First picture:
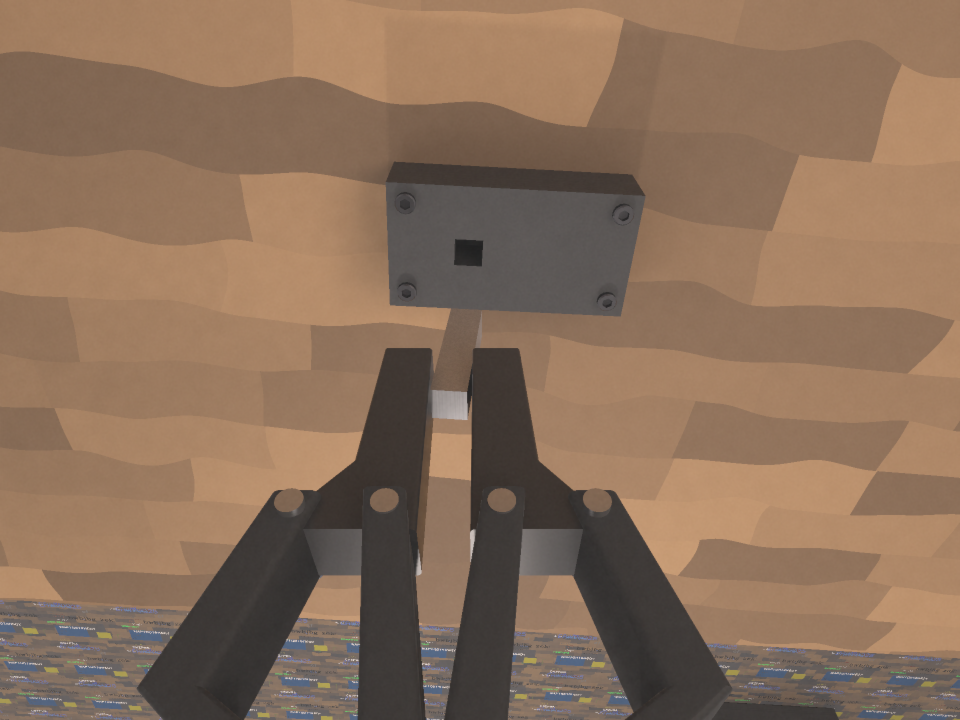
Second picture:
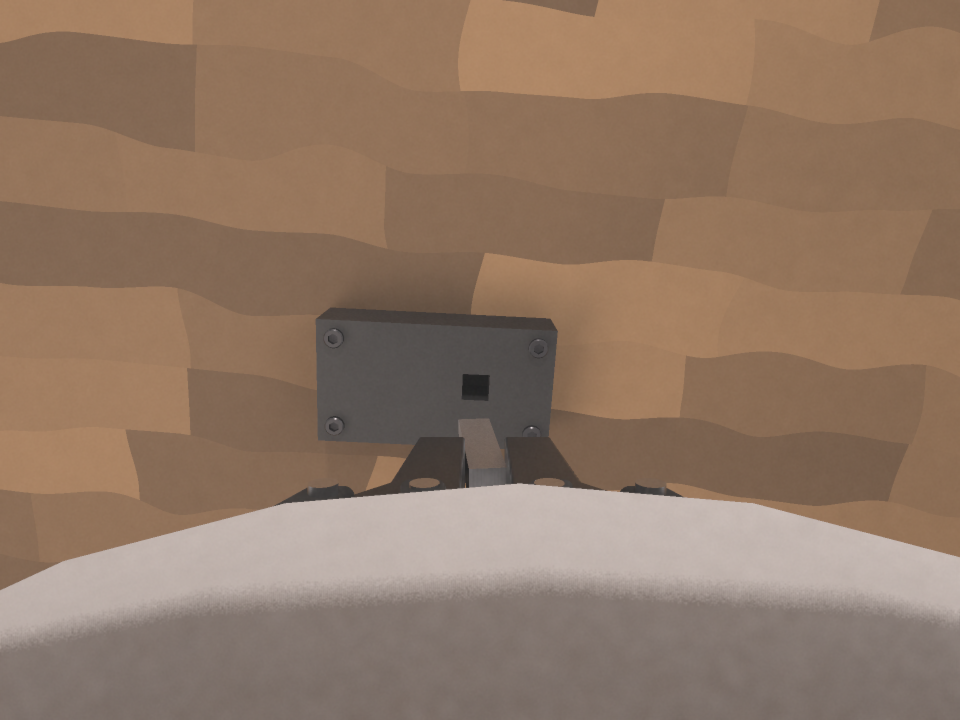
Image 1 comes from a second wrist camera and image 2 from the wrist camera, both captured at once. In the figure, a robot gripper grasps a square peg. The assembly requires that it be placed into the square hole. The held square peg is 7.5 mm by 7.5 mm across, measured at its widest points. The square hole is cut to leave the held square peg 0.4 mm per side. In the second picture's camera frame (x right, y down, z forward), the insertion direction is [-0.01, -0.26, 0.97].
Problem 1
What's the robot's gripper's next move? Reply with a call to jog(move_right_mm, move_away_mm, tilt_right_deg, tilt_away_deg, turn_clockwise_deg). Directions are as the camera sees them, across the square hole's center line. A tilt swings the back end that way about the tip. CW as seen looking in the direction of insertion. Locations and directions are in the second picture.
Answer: jog(0.4, 0.6, -5, 2, 3)
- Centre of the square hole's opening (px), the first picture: (468, 253)
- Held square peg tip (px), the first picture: (466, 322)
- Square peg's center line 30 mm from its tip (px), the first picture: (449, 401)
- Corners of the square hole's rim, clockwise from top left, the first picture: (454, 239), (483, 240), (481, 266), (454, 265)
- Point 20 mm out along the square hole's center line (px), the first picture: (466, 283)
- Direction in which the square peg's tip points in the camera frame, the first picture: [0.10, -0.59, 0.80]
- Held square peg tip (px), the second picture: (473, 433)
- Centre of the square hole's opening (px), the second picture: (475, 387)
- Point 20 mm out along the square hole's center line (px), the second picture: (475, 409)
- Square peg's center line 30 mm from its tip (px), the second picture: (487, 483)
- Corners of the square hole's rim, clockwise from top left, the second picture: (462, 373), (489, 375), (488, 400), (461, 399)
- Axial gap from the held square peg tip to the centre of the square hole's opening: 39.3 mm
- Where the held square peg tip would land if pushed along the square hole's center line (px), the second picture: (474, 385)
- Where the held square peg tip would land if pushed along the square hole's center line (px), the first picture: (469, 254)
